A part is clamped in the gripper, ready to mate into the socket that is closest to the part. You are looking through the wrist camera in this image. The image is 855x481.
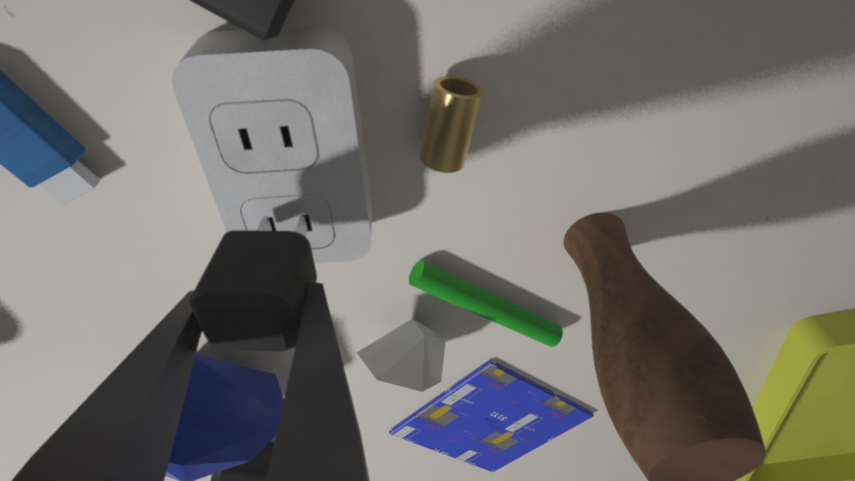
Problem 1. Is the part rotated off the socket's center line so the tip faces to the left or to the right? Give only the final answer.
Right
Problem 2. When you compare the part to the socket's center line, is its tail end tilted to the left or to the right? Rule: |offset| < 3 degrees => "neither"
Left
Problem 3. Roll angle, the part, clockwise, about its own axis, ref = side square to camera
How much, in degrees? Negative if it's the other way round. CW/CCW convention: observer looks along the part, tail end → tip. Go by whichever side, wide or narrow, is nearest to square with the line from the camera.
-27.0
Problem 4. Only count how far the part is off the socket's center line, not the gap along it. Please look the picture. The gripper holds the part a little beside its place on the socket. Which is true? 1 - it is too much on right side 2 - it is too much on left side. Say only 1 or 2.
2
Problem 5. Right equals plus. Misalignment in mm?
-1.2 mm
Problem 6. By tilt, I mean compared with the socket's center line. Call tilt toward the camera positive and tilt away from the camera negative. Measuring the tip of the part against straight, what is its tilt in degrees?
+2.2°
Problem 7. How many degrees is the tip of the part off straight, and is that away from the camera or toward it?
2.2°, toward the camera
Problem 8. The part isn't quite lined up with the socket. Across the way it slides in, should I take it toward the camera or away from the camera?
away
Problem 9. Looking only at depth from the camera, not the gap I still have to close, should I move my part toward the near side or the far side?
Toward the far side.
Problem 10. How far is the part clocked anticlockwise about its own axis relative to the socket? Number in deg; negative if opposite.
-1.1
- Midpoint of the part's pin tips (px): (285, 222)
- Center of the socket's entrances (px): (289, 224)
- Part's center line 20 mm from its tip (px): (270, 262)
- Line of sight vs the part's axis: 42.3 degrees
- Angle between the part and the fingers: 6.1 degrees
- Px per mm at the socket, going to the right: 2.9
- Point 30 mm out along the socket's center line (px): (275, 284)
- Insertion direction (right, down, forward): [-0.06, -0.65, 0.76]
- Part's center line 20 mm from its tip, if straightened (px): (276, 261)
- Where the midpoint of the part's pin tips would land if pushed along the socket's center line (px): (287, 217)
